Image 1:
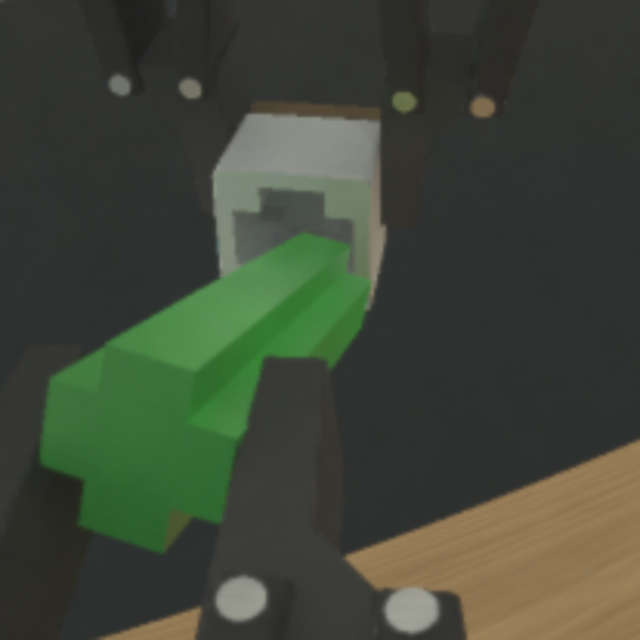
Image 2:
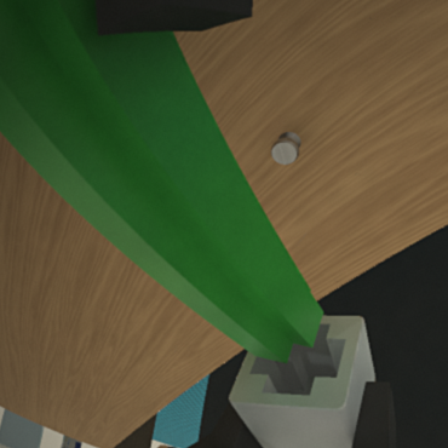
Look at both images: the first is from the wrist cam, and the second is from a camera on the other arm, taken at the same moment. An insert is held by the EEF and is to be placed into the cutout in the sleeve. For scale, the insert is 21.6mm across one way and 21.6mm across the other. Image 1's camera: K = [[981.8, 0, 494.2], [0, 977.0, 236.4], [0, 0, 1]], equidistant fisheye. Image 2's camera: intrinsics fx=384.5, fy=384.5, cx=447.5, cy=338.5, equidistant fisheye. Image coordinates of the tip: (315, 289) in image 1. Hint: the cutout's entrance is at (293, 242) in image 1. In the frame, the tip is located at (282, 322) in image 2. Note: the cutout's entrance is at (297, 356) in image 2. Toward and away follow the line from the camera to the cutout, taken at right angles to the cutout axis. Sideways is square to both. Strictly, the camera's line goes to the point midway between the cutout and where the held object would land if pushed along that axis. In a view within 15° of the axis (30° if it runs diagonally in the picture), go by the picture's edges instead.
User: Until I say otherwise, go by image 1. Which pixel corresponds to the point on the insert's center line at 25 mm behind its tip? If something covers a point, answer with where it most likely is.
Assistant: (287, 314)
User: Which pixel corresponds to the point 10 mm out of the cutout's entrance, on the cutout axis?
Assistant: (283, 270)
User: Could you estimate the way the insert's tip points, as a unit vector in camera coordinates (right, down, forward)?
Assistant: [0.02, -0.12, 0.99]
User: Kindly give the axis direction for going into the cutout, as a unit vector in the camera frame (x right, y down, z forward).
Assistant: [0.02, -0.53, 0.85]
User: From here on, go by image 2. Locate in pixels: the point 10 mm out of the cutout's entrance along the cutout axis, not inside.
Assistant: (287, 329)
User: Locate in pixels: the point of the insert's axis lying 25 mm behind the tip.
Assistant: (244, 280)
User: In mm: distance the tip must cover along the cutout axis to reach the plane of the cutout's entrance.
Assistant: 5.1 mm
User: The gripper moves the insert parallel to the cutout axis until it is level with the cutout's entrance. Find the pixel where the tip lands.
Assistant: (287, 335)
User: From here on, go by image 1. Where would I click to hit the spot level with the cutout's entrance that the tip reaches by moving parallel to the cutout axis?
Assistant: (319, 275)
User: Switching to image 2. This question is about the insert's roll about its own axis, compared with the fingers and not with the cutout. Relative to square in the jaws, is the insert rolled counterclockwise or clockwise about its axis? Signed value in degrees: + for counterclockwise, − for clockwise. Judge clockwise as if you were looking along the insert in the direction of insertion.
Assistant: -13.9
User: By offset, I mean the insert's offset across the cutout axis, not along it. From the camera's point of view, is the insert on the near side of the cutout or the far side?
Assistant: The far side.
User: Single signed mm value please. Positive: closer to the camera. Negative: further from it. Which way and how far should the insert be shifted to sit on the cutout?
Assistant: 9.3
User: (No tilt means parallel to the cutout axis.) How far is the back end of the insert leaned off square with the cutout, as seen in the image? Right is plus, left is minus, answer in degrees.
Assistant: -11.3°
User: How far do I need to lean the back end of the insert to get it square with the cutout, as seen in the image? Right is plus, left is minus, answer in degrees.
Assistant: 11.3°
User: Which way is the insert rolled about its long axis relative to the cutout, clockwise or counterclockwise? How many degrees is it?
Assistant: 10.0° clockwise
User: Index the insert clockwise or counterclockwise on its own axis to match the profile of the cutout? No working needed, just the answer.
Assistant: Counterclockwise
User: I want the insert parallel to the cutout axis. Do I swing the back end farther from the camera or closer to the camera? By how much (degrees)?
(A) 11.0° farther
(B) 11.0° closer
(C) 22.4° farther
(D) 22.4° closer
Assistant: C
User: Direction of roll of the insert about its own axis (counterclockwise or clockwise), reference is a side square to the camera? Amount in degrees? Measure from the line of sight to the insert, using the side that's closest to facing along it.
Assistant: 30.2° counterclockwise
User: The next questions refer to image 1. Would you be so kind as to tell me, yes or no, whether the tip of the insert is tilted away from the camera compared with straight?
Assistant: Yes
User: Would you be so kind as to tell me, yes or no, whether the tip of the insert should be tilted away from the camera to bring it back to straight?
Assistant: No
